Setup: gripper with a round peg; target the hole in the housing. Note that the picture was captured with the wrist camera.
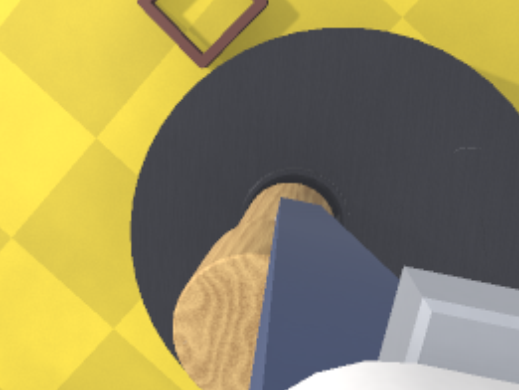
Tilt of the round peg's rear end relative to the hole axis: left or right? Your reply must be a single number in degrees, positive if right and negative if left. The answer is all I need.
-1
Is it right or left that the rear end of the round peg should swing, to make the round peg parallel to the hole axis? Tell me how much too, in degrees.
right, 1°
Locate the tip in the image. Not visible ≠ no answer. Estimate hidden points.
(290,225)
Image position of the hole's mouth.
(294,222)
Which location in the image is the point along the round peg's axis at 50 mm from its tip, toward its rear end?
(273,275)
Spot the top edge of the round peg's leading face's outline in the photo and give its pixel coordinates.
(290,188)
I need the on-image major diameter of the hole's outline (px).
90 px
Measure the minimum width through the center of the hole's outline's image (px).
86 px
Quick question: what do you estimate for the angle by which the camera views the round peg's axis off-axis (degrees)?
14°
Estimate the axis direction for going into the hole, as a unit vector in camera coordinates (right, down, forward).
[0.12, -0.19, 0.97]
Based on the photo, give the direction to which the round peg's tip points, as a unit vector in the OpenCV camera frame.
[0.14, -0.19, 0.97]
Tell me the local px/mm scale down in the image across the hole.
3.2
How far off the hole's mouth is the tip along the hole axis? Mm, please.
Can't tell exactly when looking along the axis: about 0 to 20 mm. A side view would settle it.
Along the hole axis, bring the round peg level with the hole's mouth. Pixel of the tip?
(291,222)
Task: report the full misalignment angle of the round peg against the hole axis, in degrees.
1°
